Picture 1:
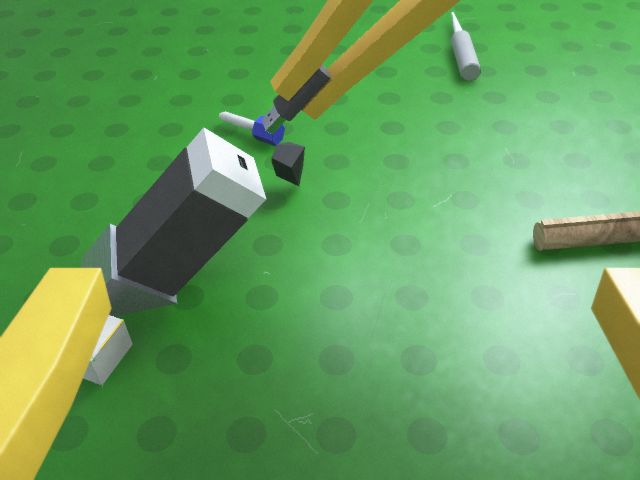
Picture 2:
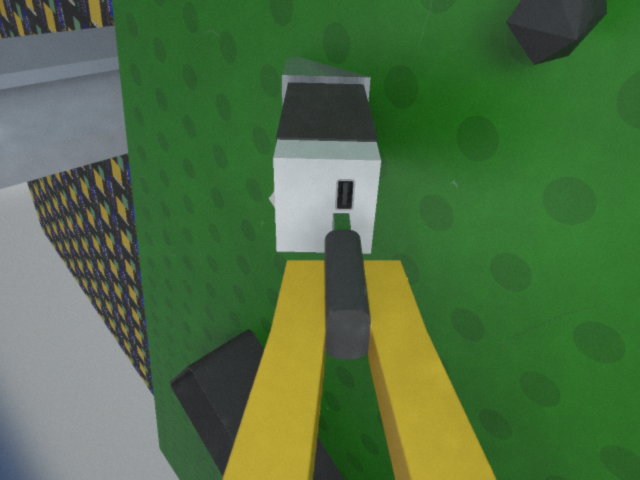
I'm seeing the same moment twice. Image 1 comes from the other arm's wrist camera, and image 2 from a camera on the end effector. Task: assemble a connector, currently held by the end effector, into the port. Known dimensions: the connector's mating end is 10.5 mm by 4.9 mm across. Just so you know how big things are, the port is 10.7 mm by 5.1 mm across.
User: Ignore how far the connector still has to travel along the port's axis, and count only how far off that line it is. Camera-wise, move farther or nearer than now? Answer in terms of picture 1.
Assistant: Nearer
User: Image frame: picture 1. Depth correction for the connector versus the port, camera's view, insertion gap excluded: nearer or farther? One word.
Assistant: nearer
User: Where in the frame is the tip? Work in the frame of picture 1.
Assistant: (266, 127)
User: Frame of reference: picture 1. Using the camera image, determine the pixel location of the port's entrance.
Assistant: (242, 162)
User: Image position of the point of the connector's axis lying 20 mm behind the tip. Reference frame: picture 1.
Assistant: (292, 99)
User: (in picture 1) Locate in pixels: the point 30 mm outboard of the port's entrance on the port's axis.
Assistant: (279, 122)
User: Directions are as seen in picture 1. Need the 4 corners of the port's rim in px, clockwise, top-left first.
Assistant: (237, 154), (244, 158), (247, 170), (240, 166)
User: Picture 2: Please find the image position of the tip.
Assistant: (340, 227)
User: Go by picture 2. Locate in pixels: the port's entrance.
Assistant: (345, 195)
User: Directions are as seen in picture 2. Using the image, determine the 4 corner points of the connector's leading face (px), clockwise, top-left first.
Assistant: (332, 212), (349, 212), (348, 242), (331, 242)
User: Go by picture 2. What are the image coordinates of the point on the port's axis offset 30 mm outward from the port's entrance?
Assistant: (349, 247)
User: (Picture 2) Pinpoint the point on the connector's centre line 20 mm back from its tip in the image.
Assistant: (343, 271)
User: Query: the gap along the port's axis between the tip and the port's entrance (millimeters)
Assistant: 23.1
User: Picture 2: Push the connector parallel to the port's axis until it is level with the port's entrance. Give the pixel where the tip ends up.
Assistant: (338, 189)
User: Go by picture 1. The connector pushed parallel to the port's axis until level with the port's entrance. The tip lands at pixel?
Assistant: (238, 158)
